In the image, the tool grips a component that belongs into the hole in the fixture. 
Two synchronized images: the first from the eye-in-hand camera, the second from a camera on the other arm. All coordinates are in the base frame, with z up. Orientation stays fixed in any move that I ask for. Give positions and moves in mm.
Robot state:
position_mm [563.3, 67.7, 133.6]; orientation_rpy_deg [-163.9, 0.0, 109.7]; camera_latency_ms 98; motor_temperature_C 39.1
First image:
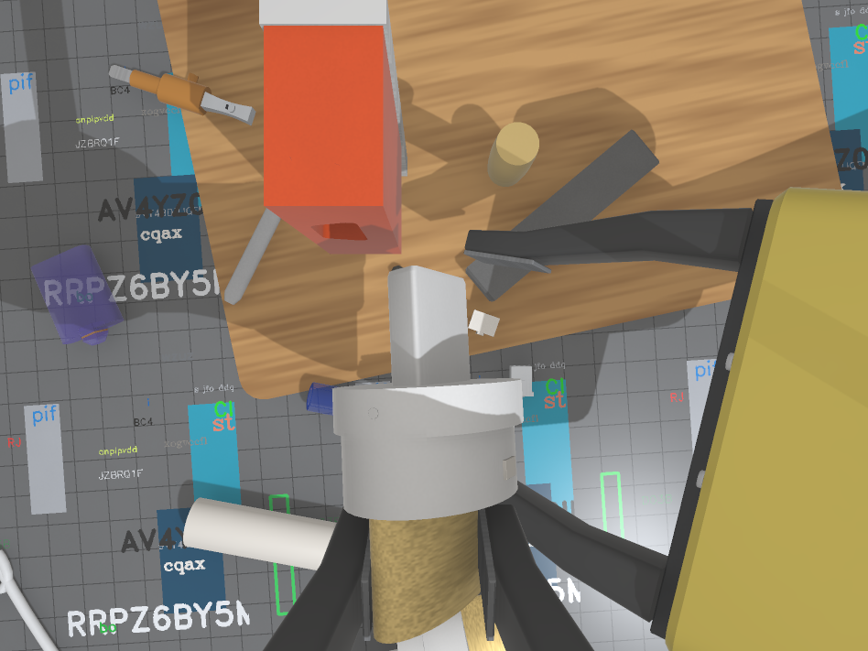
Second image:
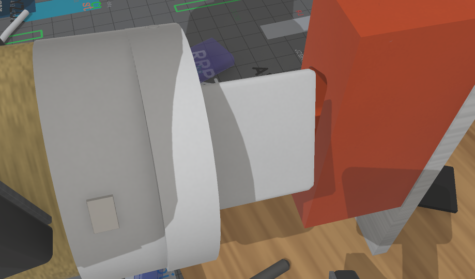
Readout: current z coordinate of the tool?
133.6 mm
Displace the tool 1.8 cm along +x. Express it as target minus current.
[18.0, 0.0, 0.0]
